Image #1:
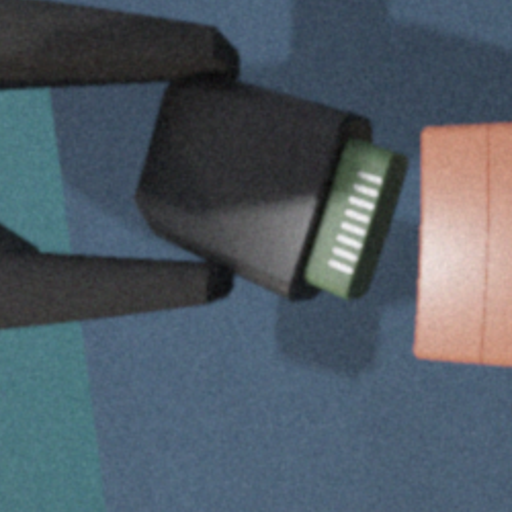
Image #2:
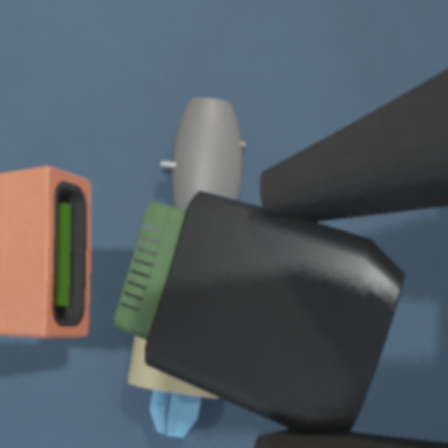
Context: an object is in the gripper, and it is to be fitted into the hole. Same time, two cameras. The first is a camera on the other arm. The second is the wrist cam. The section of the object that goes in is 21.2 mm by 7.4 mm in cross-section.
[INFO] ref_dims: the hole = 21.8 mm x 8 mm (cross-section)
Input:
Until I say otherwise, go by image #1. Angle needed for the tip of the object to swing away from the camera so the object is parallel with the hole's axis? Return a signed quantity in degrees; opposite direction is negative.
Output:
1
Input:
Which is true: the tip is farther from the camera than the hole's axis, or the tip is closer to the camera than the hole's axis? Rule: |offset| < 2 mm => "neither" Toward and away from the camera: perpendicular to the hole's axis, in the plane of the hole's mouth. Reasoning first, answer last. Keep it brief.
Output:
Image #1: tip at (379, 228), hole at (437, 242)
Image #2: tip at (139, 265), hole at (70, 254)
Let g be the gap along the axis, d the offset away from image #1's camera, and s the offset downward in image #1
s ≈ -1.8 mm
In image #1 it looks 8.2 mm out along the axis: 0.95 g - 0.31 d = 8.2
In image #2 it looks 11.4 mm out along the axis: 0.84 g + 0.54 d + 0.06 s = 11.4
Solving: g = 10.3 mm, d = 5.2 mm
So: farther
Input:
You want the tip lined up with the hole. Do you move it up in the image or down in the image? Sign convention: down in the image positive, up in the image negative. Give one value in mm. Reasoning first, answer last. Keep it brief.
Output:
Tip at (379, 228), hole at (437, 242)
Gap along the axis ≈ 10.3 mm
Pushed straight in, it lands at (449, 228)
Its miss has a component of 13.8 px up in the image
Scale that way ≈ 7.83 px/mm
Offset = 13.8 / 7.83 = 1.8 mm
So: 1.8
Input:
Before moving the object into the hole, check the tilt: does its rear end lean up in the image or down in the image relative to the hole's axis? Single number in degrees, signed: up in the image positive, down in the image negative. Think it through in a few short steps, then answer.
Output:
Tip at (379, 228)
30 mm back along its center line: (217, 166)
If it were straight, that would be at (205, 224)
The difference has a component of 58.6 px up in the image
At about 6.29 px/mm, that's 58.6 / 6.29 = 9.3 mm
Its rear end leans asin(9.3 / 30) = 18° that way, so its tip points down in the image
So: 18
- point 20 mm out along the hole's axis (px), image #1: (301, 239)
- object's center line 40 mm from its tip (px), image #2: (372, 349)
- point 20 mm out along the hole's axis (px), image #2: (181, 249)
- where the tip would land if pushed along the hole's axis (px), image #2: (86, 267)
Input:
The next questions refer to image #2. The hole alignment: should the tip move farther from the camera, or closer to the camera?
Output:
closer
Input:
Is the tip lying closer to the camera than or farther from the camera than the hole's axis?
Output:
farther
